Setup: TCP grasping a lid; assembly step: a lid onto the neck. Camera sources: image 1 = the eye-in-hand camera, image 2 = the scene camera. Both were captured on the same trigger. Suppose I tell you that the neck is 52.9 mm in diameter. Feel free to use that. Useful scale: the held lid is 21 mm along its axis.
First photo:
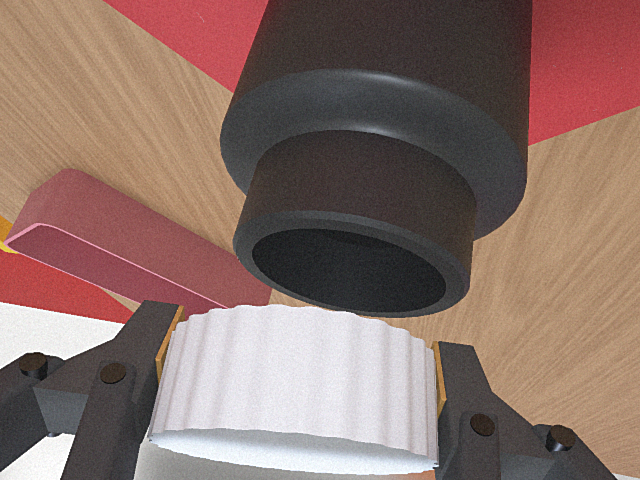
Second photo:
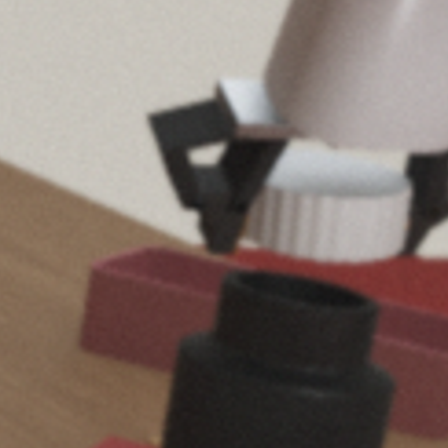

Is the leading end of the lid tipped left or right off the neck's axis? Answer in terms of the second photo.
Right

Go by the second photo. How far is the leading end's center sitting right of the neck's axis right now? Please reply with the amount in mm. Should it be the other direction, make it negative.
+1

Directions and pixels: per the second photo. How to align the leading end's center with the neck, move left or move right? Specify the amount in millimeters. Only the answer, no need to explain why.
Left, 1 mm

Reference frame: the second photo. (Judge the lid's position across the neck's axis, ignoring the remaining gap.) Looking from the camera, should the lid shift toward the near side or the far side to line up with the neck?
Near side

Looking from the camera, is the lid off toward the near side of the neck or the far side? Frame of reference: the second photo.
Far side

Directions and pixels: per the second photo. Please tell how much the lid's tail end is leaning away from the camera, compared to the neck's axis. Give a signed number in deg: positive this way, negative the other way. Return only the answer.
-7

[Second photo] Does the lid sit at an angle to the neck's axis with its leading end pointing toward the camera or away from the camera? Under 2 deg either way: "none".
Away

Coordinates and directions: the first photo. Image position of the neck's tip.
(346, 276)

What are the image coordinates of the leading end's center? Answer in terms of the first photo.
(303, 355)

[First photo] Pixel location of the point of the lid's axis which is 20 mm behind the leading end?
(293, 452)

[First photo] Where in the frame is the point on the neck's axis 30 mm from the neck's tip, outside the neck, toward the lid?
(318, 415)

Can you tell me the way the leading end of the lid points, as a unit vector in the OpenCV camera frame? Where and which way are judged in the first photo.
[0.08, -0.86, 0.50]

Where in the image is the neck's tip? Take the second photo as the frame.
(302, 289)

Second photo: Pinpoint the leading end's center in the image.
(317, 233)

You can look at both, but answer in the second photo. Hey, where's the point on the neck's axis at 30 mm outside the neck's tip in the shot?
(319, 200)

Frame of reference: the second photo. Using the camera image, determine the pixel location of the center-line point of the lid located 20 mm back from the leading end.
(324, 175)

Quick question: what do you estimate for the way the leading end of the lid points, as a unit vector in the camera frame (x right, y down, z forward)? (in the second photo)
[-0.14, 0.91, 0.39]

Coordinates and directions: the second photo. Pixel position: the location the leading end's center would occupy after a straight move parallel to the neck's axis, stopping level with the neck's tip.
(307, 285)

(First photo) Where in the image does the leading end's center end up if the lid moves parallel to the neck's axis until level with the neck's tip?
(319, 283)

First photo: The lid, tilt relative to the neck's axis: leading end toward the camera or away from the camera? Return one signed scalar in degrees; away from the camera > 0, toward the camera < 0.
+4

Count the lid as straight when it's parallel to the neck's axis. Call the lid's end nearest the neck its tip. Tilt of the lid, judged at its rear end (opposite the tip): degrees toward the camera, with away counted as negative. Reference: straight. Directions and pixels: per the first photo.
4°
